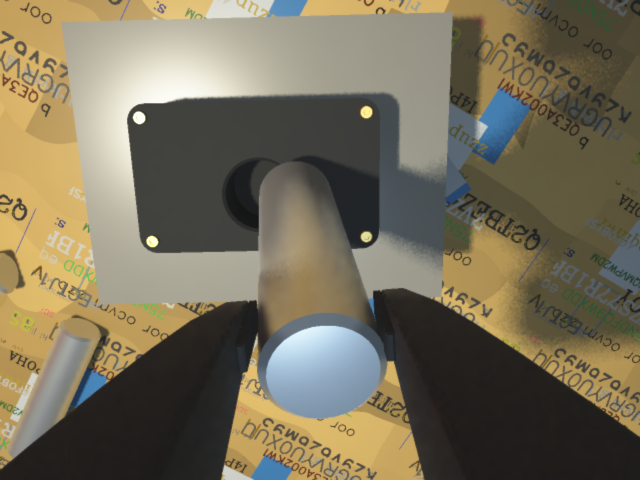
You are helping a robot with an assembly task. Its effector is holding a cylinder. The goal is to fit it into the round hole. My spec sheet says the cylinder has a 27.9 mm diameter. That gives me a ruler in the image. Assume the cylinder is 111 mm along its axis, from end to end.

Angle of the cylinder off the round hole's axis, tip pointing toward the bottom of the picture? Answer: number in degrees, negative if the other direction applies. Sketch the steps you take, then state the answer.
Tip at [295, 194]
50 mm back along its center line: [303, 249]
If it were straight, that would be at [288, 222]
The difference has a component of 28.2 px toward the bottom of the picture
At about 3.17 px/mm, that's 28.2 / 3.17 = 8.9 mm
Its back end leans asin(8.9 / 50) = 10° that way, so its tip points toward the top of the picture
Final answer: -10
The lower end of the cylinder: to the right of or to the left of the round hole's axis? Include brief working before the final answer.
Tip at [295, 194], round hole at [259, 195]
Gap along the axis ≈ 11.3 mm
Pushed straight in, it lands at [296, 189]
Its miss has a component of 36.2 px to the right
Scale that way ≈ 2.43 px/mm
Offset = 36.2 / 2.43 = 14.9 mm
Final answer: Right
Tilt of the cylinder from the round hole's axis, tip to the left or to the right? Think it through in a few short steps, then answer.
Tip at [295, 194]
50 mm back along its center line: [303, 249]
If it were straight, that would be at [288, 222]
The difference has a component of 14.4 px to the right
At about 3.26 px/mm, that's 14.4 / 3.26 = 4.4 mm
Its back end leans asin(4.4 / 50) = 5° that way, so its tip points to the left
Final answer: Left
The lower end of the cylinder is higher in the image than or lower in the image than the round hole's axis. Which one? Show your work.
Tip at [295, 194], round hole at [259, 195]
Gap along the axis ≈ 11.3 mm
Pushed straight in, it lands at [296, 189]
Its miss has a component of 5.7 px toward the top of the picture
Scale that way ≈ 2.41 px/mm
Offset = 5.7 / 2.41 = 2.4 mm
Final answer: Higher
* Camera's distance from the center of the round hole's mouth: 22.9 cm
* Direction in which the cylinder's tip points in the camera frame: [-0.09, -0.43, 0.90]
